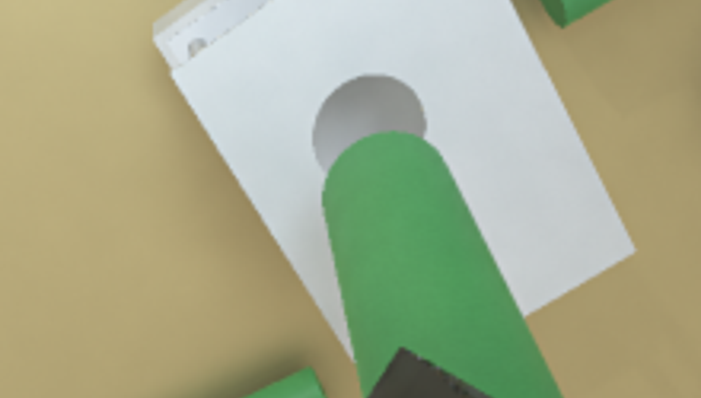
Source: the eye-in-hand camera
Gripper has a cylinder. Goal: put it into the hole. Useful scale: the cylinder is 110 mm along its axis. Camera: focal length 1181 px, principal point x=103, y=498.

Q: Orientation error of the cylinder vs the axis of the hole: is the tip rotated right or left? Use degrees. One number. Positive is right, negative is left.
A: 3
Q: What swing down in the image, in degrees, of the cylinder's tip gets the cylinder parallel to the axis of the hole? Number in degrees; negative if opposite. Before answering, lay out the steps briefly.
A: Tip at x=386, y=194
50 mm back along its center line: x=427, y=314
If it were straight, that would be at x=449, y=275
The difference has a component of 40.1 px down in the image
At about 6.9 px/mm, that's 40.1 / 6.9 = 5.8 mm
Its back end leans asin(5.8 / 50) = 7° that way, so its tip points up in the image
=> 7
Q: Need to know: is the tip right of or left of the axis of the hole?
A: left
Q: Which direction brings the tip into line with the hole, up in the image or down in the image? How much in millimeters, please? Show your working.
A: Tip at x=386, y=194, hole at x=369, y=133
Gap along the axis ≈ 34.9 mm
Pushed straight in, it lands at x=355, y=155
Its miss has a component of 22.2 px down in the image
Scale that way ≈ 5.07 px/mm
Offset = 22.2 / 5.07 = 4.4 mm
=> up, 4.4 mm
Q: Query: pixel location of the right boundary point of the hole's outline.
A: x=426, y=134
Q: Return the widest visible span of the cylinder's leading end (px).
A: 133 px
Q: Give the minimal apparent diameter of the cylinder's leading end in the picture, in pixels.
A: 118 px
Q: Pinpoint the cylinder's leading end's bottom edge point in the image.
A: x=378, y=254
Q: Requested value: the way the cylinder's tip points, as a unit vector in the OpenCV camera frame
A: [0.08, -0.56, 0.83]
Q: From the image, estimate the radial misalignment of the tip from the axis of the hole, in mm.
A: 4.9 mm
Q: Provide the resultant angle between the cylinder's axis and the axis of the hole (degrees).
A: 7°
